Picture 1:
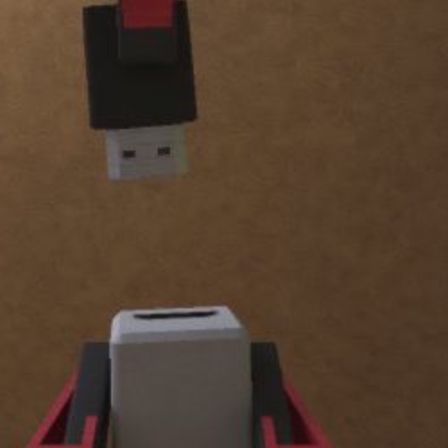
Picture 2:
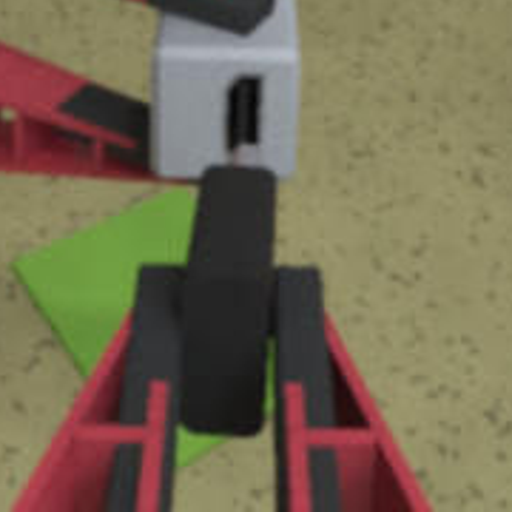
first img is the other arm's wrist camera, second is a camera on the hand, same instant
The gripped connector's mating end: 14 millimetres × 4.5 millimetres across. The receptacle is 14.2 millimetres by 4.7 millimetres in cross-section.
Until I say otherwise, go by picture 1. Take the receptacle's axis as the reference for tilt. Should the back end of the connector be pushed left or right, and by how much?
Right, 3°
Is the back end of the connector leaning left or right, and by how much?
Left, 3°
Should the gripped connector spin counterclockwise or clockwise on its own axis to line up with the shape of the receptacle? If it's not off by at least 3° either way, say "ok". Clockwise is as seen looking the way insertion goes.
ok
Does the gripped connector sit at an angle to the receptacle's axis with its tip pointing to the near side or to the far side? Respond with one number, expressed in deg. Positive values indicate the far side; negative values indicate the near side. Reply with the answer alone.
4
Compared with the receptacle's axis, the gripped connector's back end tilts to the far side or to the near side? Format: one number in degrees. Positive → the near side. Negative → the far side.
4
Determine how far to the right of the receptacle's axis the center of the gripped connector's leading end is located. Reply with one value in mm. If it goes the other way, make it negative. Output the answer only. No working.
-4.1
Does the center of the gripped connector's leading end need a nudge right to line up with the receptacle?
yes
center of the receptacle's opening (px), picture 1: (175, 315)
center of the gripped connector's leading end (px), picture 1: (148, 176)
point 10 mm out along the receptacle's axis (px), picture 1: (173, 257)
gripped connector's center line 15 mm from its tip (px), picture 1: (141, 92)
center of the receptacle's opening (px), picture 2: (242, 119)
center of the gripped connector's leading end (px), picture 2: (242, 193)
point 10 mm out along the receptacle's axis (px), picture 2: (242, 158)
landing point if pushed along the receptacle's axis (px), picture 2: (243, 94)
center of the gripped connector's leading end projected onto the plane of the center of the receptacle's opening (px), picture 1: (151, 316)
